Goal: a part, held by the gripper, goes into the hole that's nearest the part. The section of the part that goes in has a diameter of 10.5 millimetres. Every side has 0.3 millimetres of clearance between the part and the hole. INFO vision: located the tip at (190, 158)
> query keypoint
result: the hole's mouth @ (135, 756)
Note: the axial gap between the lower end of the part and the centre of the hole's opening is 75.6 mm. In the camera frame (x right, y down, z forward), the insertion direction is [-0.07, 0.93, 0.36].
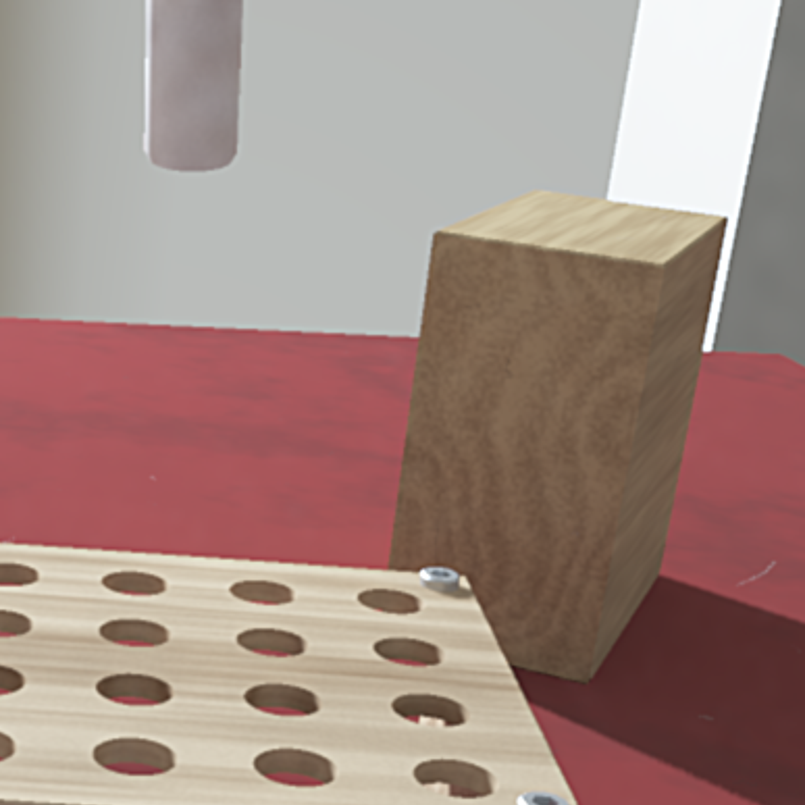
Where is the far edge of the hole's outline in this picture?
(136, 737)
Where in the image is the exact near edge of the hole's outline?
(133, 775)
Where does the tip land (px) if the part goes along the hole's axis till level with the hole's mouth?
(140, 754)
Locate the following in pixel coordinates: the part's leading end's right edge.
(232, 160)
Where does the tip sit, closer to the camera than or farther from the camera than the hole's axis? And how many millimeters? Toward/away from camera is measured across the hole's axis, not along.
Farther, 1 mm
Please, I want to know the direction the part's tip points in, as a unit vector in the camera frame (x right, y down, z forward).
[-0.01, 0.86, 0.52]
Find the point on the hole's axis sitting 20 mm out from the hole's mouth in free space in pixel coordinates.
(147, 612)
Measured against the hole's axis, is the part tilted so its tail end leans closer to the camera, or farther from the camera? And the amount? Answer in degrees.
Closer, 10°
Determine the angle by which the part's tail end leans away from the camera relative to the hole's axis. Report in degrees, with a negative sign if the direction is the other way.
-10
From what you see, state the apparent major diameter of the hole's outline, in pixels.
86 px
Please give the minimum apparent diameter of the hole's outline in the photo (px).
38 px
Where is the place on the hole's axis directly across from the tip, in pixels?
(185, 159)
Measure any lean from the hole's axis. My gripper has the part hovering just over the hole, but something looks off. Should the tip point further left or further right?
Further left.
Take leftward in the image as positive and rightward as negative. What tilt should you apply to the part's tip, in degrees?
3°
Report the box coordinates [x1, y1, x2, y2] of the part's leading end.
[149, 146, 232, 171]
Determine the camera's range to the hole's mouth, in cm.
22.9 cm
